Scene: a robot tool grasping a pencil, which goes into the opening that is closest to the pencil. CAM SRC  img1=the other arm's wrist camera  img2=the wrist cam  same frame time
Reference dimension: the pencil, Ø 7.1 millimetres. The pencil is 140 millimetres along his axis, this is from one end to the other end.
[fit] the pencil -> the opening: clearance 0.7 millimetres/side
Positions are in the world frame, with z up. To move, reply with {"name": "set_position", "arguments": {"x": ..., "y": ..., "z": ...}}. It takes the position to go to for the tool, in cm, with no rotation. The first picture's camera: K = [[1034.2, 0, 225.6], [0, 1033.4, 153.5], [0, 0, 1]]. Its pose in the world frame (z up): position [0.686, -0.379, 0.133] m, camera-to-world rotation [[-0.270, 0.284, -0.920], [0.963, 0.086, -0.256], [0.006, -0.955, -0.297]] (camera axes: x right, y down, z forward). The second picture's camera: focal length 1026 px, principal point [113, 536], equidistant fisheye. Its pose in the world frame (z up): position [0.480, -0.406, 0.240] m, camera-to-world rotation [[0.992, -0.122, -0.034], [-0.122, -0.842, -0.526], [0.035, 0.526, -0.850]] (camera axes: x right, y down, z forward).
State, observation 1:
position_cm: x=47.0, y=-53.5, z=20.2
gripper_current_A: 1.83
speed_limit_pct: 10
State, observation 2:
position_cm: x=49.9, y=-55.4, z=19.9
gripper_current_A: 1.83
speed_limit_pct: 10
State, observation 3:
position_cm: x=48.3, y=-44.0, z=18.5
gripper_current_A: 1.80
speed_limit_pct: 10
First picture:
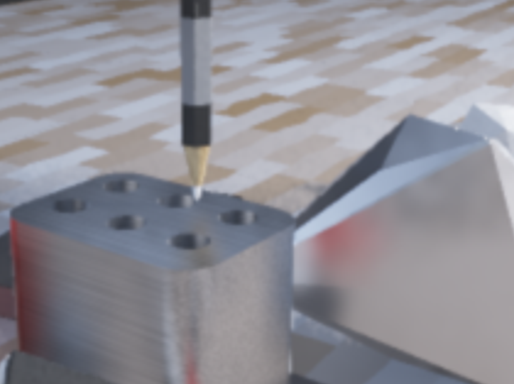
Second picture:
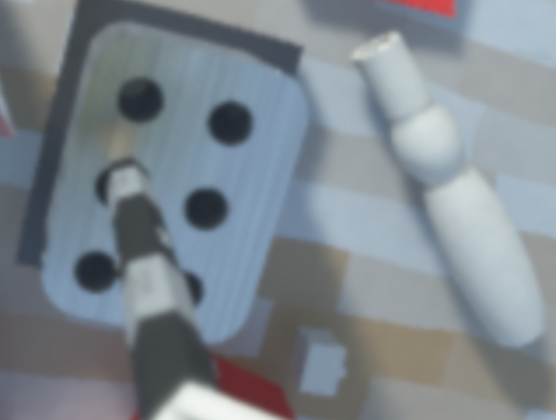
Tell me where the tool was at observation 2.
x=49.9, y=-55.4, z=19.9
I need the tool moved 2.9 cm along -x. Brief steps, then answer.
Now at x=48.3, y=-44.0, z=18.5
Move by x=-2.9, y=0.0, z=0.0
x: 48.3 - 2.9 = 45.4
y: -44.0 + 0.0 = -44.0
z: 18.5 + 0.0 = 18.5
=> {"name": "set_position", "arguments": {"x": 45.4, "y": -44.0, "z": 18.5}}
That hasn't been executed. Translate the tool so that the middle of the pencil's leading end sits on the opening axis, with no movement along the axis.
{"name": "set_position", "arguments": {"x": 48.1, "y": -44.5, "z": 18.5}}
